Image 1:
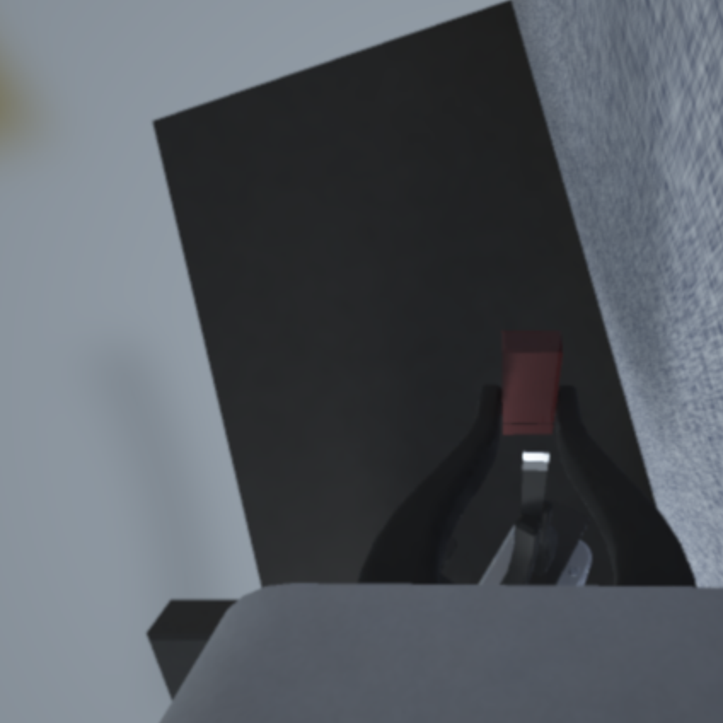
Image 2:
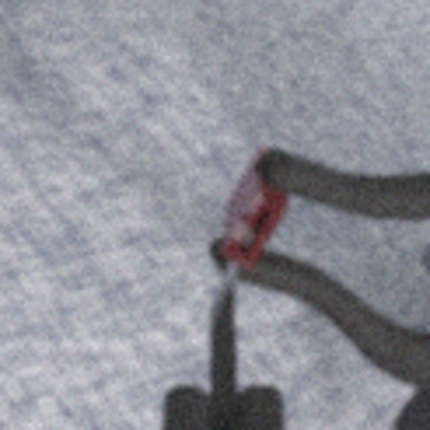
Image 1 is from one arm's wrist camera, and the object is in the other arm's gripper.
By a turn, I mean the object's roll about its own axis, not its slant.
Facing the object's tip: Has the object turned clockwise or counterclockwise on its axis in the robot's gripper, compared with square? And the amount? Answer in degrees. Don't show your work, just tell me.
26.6° counterclockwise

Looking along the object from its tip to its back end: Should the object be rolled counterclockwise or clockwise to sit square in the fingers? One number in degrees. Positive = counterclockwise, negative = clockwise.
-26.6

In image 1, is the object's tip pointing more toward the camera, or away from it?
Toward

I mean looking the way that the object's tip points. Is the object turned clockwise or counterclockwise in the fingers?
Clockwise
